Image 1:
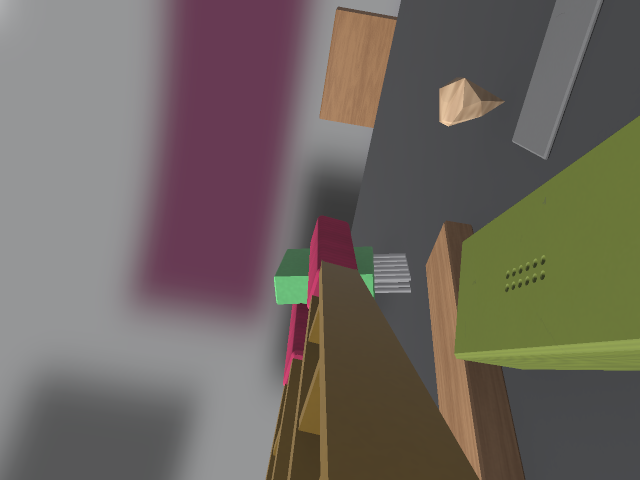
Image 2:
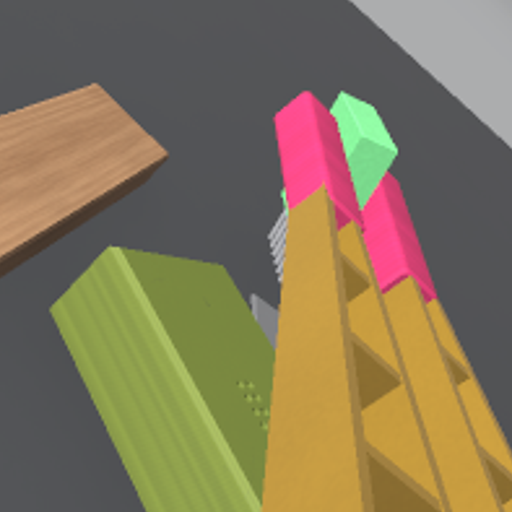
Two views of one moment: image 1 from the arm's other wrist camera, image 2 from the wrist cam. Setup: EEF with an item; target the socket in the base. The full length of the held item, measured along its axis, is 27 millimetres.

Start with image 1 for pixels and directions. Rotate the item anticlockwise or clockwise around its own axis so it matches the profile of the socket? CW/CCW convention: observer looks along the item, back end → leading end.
Anticlockwise
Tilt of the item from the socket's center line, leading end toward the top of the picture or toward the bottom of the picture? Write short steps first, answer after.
Leading end at (407, 271)
20 mm back along its center line: (313, 274)
If it were straight, that would be at (314, 256)
The difference has a component of 18.2 px toward the bottom of the picture
At about 4.71 px/mm, that's 18.2 / 4.71 = 3.9 mm
Its back end leans asin(3.9 / 20) = 11° that way, so its leading end points toward the top of the picture
Answer: Up
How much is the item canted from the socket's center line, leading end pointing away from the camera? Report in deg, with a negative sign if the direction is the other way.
-8
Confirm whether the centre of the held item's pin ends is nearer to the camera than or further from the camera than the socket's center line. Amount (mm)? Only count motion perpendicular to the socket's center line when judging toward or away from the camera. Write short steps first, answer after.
Image 1: leading end at (407, 271), socket at (523, 274)
Image 2: leading end at (282, 261), socket at (264, 418)
Let g be the gap along the axis, d the offset away from image 1's camera, and s the offset downward in image 1
s ≈ 3.0 mm
In image 1 it looks 22.2 mm out along the axis: 0.91 g + 0.42 d - 0.01 s = 22.2
In image 2 it looks -16.2 mm across the axis (down is positive): -0.82 d - 0.58 s = -16.2
Solving: g = 16.3 mm, d = 17.6 mm
Answer: Further, 17.6 mm
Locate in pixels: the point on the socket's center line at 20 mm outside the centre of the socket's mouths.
(410, 256)
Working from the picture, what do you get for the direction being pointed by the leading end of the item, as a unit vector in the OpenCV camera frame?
[0.99, -0.03, -0.11]
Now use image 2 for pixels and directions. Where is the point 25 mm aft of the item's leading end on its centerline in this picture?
(362, 131)
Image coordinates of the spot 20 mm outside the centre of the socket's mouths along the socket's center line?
(355, 337)
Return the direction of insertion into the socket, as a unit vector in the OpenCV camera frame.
[-0.66, 0.68, 0.32]
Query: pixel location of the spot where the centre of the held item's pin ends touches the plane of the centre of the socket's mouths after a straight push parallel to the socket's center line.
(216, 325)
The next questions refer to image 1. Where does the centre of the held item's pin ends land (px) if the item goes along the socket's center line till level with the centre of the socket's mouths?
(483, 283)
